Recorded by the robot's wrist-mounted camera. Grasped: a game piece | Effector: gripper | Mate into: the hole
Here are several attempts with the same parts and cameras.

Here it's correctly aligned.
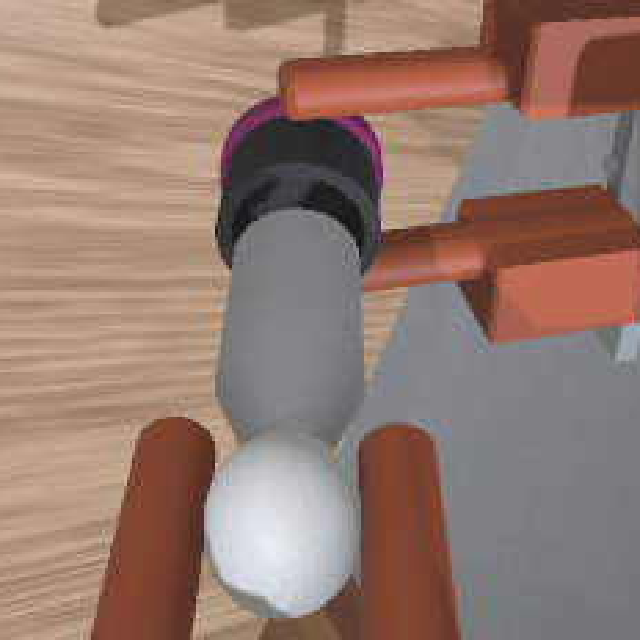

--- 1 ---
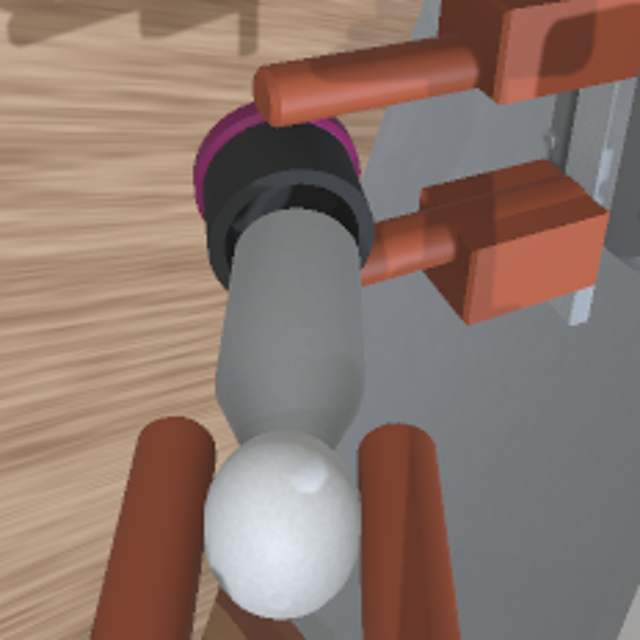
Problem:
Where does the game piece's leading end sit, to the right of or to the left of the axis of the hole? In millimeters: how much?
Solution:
0.0 mm
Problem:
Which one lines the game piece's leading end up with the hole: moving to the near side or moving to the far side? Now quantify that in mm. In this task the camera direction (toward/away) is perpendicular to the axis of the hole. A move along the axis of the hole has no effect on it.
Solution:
0.4 mm to the near side
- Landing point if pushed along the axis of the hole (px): (293,243)
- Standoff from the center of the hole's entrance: 4.3 mm

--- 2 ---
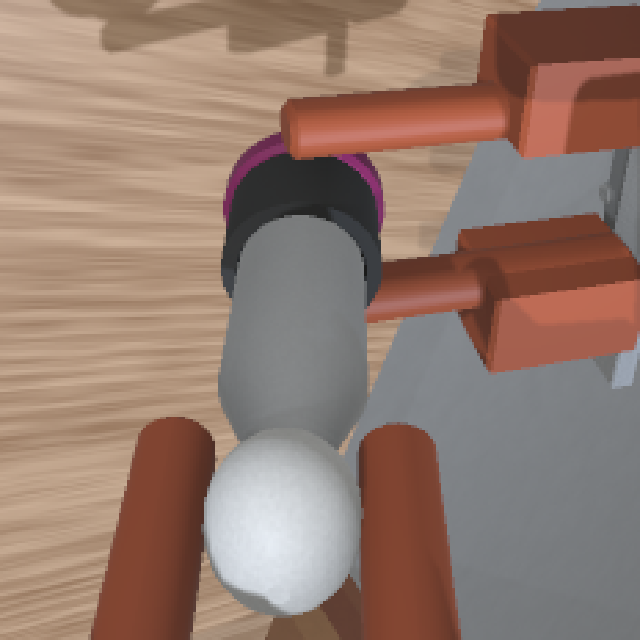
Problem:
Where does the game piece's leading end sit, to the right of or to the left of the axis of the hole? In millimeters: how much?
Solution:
0.0 mm
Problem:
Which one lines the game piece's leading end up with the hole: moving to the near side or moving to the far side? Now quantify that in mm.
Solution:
7.2 mm to the far side
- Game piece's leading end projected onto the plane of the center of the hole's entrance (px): (302,238)
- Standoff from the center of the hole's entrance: 8.0 mm

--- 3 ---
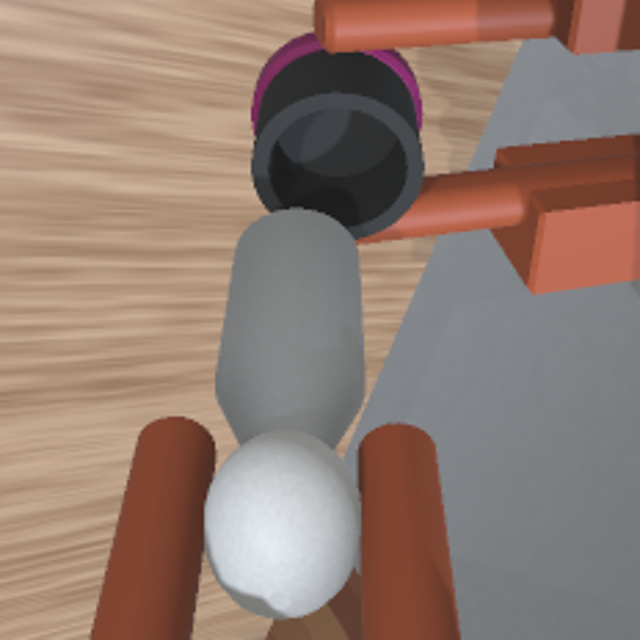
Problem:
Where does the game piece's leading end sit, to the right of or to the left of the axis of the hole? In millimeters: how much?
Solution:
6.7 mm left
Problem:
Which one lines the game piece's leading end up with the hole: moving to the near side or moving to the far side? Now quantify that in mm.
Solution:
14.7 mm to the near side
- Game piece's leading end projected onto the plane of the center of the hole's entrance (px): (297,239)
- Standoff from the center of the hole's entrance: 5.4 mm

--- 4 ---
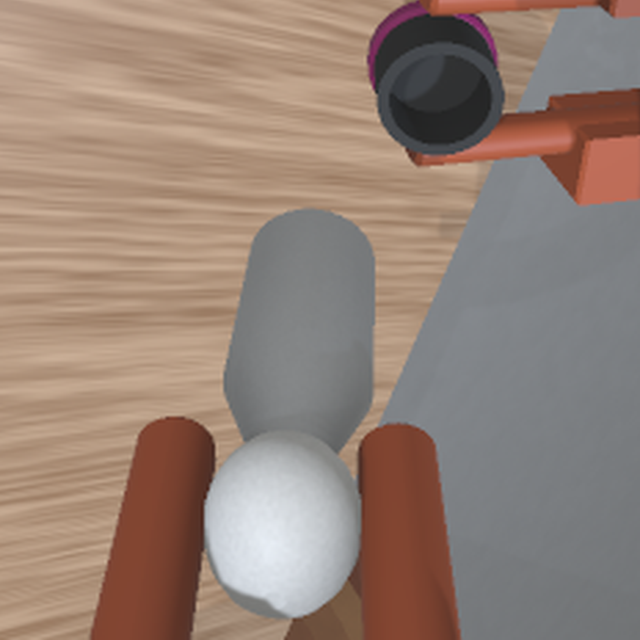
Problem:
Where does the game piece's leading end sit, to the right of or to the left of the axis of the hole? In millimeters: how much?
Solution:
28.0 mm left
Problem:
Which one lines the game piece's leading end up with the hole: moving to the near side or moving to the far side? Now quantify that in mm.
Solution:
3.6 mm to the far side
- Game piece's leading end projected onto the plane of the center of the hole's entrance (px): (319,96)
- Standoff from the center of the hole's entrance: 58.2 mm

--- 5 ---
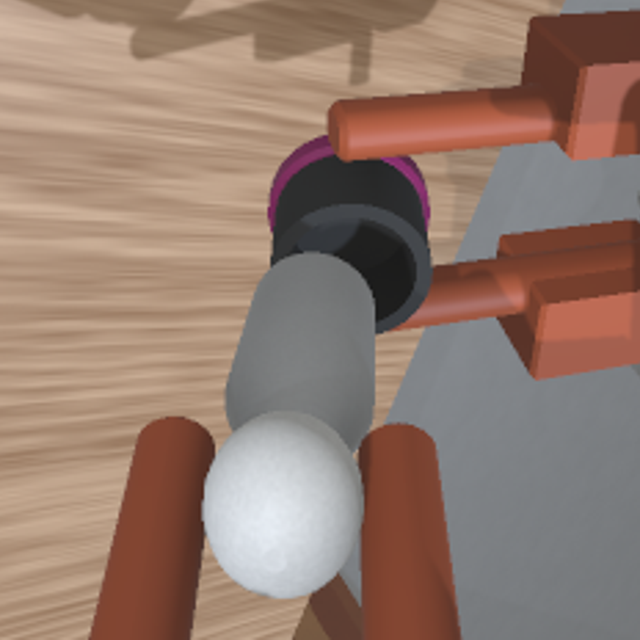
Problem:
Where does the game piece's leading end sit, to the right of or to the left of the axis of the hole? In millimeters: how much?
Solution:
6.8 mm left
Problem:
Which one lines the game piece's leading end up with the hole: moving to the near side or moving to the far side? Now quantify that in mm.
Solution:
1.4 mm to the near side
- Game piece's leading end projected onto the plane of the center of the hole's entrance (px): (314,280)
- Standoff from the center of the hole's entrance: 8.2 mm
